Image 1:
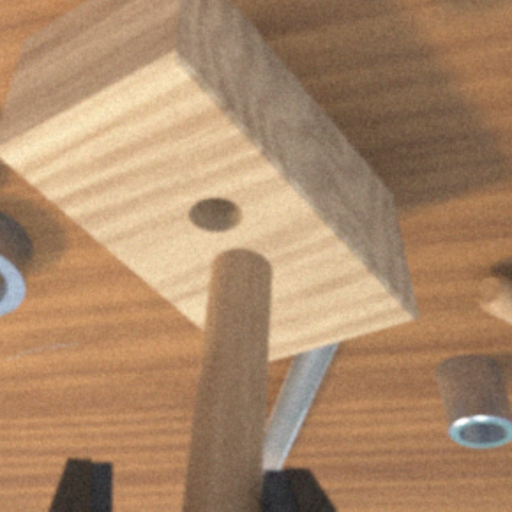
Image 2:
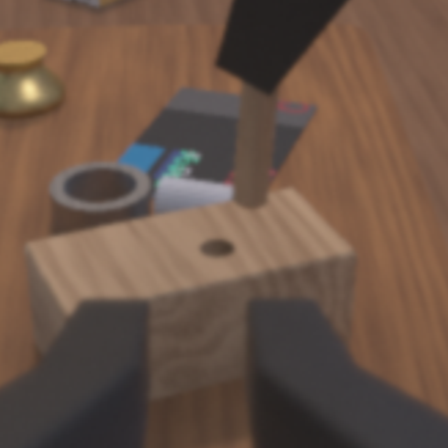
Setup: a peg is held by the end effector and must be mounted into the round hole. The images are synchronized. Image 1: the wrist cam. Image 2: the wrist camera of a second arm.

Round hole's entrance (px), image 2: (217, 248)
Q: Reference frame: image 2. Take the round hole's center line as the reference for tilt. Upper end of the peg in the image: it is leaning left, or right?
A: right
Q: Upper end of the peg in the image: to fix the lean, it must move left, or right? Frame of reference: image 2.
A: left
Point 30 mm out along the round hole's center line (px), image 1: (215, 377)
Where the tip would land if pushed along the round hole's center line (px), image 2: (248, 259)
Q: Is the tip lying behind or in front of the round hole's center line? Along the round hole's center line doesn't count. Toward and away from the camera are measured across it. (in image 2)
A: In front
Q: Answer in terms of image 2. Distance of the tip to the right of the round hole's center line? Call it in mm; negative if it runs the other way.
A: 8.0
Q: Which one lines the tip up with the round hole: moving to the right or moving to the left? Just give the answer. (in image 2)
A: Left
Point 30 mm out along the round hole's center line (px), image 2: (217, 143)
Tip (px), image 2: (249, 204)
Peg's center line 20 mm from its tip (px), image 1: (232, 381)
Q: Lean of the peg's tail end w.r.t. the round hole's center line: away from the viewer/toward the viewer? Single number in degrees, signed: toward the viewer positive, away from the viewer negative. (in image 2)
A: -5
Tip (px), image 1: (242, 261)
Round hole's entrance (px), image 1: (215, 215)
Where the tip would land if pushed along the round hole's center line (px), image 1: (240, 180)
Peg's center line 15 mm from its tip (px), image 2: (254, 147)
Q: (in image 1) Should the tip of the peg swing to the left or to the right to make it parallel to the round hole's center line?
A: Left
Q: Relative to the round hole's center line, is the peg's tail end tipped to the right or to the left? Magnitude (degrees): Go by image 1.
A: 5° left
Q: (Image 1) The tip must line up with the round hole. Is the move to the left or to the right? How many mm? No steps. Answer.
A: 4.1 mm left
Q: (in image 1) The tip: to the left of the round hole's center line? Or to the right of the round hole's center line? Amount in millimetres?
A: 4.1 mm right
